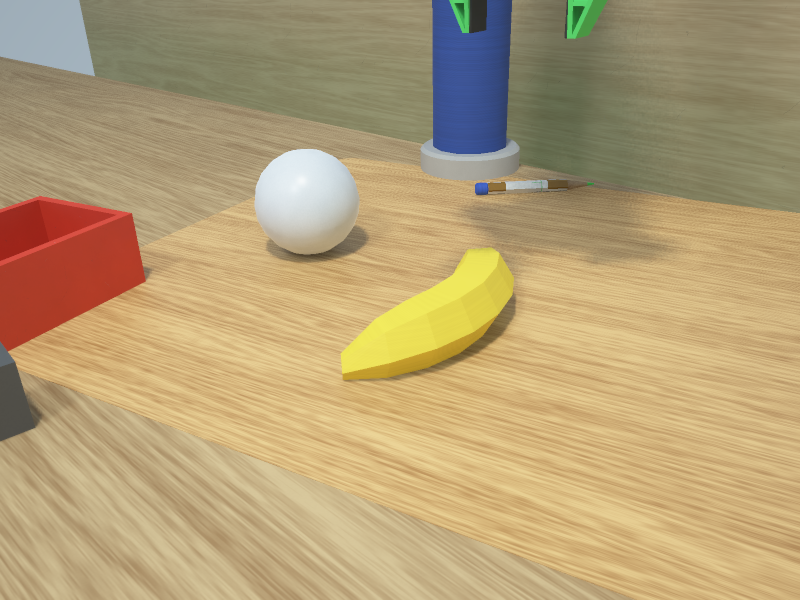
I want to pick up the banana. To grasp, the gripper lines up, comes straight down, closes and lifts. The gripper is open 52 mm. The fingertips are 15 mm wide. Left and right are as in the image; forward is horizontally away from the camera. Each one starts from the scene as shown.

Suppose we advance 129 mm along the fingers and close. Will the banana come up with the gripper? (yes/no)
no

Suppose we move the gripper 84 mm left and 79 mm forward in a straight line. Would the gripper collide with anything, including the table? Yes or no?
No

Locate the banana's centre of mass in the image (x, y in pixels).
(454, 305)

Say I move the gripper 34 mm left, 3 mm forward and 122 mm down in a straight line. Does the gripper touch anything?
Yes
